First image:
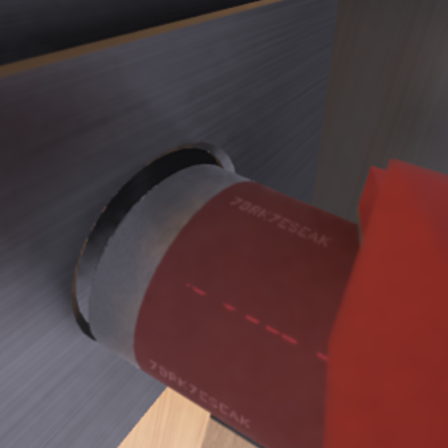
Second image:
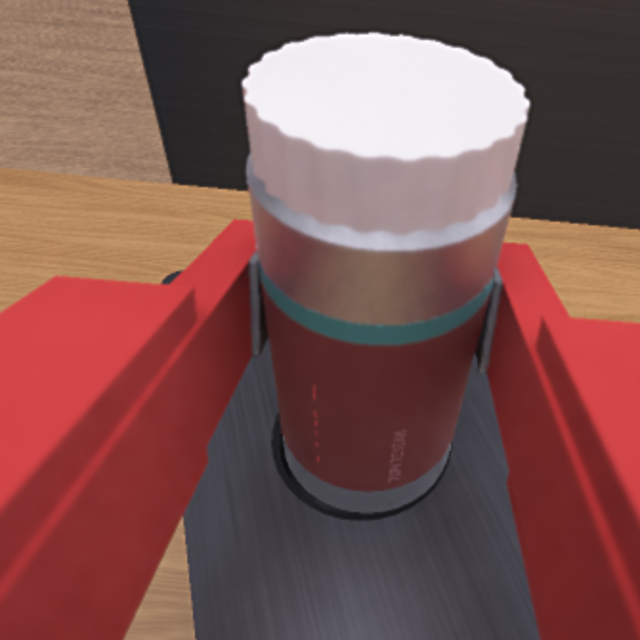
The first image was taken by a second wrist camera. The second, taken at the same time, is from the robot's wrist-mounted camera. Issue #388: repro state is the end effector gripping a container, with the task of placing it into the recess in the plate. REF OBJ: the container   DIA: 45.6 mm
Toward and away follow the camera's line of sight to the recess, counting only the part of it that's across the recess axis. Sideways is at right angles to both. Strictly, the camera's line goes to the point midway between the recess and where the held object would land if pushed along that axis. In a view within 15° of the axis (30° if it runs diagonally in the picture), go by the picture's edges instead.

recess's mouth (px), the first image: [173, 240]
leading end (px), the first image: [171, 251]
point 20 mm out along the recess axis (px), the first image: [241, 274]
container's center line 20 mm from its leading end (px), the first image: [241, 286]
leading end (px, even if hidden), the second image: [367, 436]
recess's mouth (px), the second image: [363, 432]
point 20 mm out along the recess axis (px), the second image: [365, 390]
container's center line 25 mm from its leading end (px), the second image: [371, 381]
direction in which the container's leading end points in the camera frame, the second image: [-0.08, 0.72, 0.69]
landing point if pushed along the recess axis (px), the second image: [367, 439]
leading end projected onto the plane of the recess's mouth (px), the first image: [166, 248]
